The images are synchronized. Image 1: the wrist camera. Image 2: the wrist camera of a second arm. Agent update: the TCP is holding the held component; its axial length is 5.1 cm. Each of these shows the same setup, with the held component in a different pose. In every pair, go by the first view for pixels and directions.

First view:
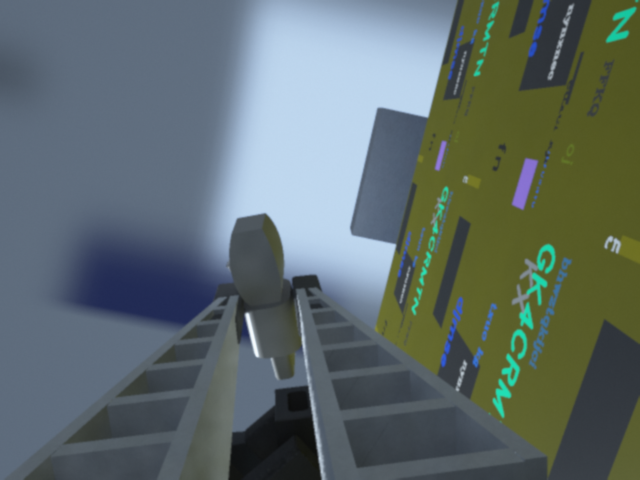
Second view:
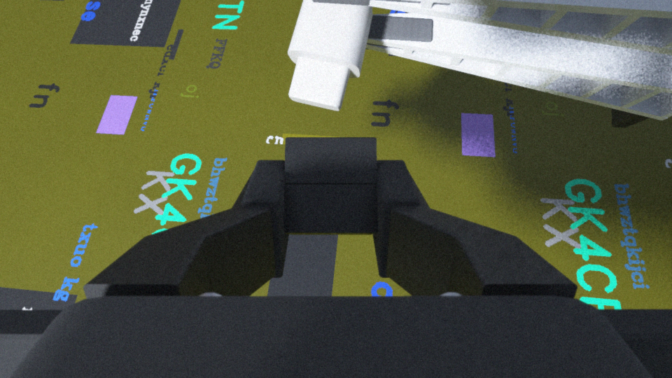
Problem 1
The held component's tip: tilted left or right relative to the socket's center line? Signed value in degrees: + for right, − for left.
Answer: 7
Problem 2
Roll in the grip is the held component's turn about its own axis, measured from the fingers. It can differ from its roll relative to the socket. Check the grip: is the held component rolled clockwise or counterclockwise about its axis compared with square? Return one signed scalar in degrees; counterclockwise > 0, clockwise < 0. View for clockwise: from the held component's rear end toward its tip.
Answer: -6
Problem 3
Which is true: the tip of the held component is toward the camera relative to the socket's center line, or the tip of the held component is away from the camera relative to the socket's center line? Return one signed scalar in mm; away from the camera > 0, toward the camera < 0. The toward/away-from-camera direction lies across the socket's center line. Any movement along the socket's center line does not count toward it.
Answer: 4
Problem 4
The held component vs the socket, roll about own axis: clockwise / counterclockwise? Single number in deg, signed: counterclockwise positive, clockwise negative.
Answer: -6
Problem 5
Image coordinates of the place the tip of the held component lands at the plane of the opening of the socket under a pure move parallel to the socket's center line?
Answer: (289, 395)
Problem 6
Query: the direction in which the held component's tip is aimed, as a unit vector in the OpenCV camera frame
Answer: [0.19, 0.90, 0.39]

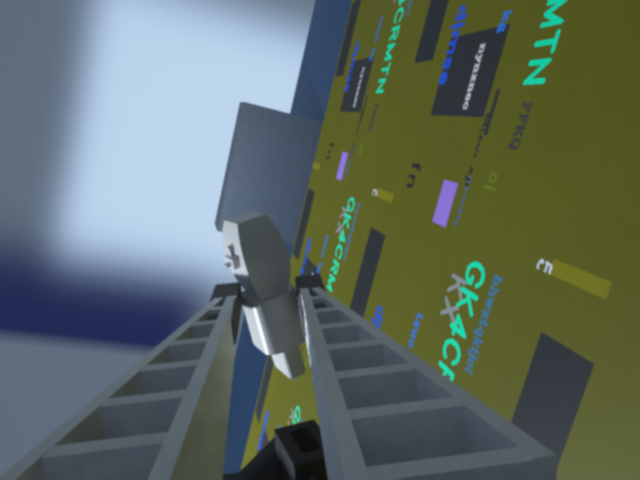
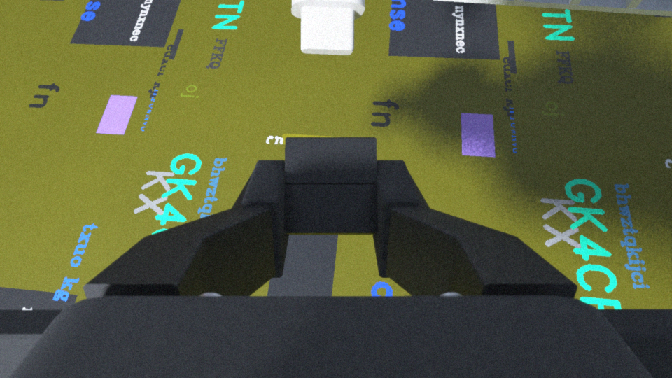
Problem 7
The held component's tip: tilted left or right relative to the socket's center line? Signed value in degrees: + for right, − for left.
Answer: 11
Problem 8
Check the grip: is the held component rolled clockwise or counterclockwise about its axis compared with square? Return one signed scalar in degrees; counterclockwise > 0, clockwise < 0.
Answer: 22
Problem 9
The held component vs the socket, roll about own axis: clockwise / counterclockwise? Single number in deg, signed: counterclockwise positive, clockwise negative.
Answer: 7
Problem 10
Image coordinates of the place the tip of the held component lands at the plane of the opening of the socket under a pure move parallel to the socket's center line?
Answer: (296, 440)
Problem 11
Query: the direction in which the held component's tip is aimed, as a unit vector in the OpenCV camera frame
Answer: [0.25, 0.93, 0.25]

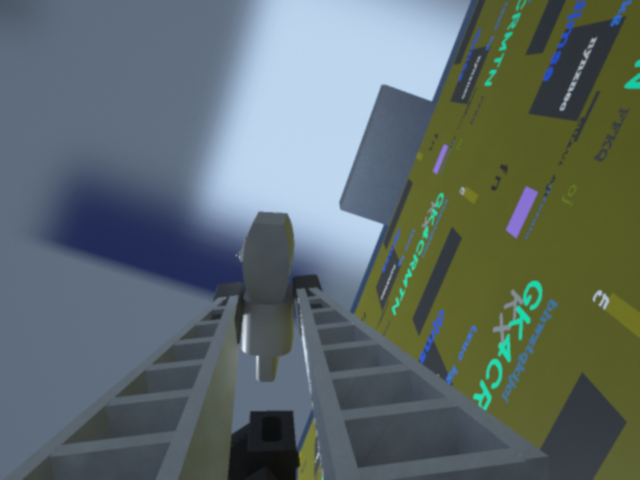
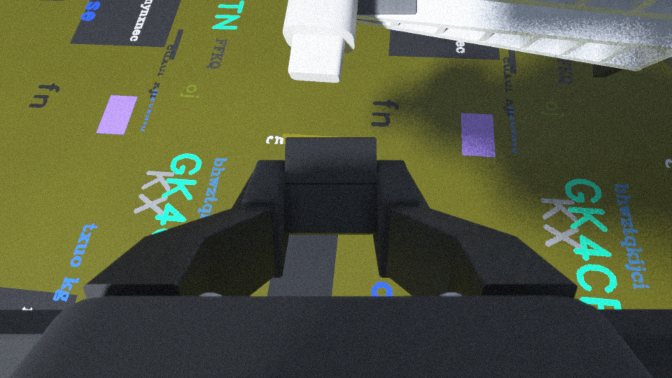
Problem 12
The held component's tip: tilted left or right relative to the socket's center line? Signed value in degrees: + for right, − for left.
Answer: 0
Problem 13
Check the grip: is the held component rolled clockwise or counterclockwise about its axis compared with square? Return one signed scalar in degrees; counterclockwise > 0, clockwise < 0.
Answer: -8
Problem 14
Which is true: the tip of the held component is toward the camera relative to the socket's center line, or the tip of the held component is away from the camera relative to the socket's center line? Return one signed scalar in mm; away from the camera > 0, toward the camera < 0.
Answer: 4
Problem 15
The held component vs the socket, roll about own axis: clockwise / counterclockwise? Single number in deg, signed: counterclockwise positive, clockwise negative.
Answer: -7
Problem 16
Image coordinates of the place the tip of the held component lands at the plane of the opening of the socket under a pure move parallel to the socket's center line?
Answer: (267, 421)
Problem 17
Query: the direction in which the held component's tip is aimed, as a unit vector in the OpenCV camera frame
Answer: [-0.05, 0.95, 0.32]
